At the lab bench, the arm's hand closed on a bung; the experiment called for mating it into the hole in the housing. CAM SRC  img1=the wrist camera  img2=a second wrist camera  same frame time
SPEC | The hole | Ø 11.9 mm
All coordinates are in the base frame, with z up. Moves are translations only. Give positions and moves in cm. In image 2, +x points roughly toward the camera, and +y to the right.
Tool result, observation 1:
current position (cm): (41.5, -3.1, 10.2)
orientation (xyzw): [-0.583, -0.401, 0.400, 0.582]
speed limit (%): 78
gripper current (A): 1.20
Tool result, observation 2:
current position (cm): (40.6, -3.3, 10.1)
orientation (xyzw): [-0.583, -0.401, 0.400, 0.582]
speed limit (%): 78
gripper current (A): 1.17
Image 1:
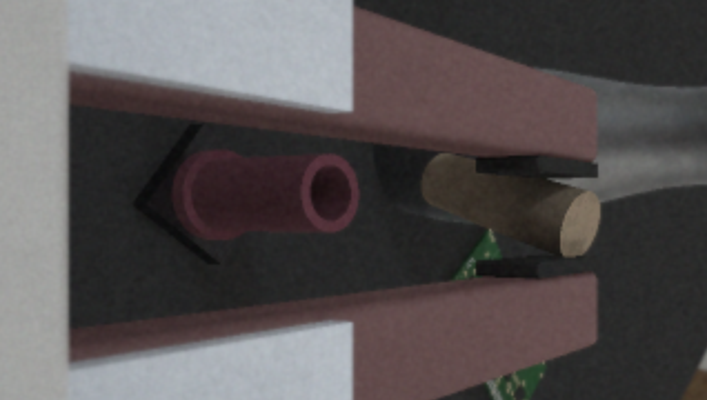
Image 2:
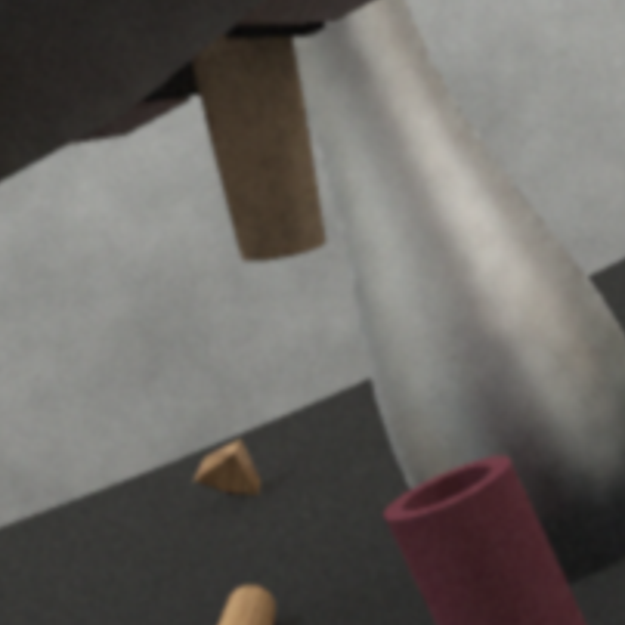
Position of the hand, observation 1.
(41.5, -3.1, 10.2)
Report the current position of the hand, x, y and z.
(40.6, -3.3, 10.1)
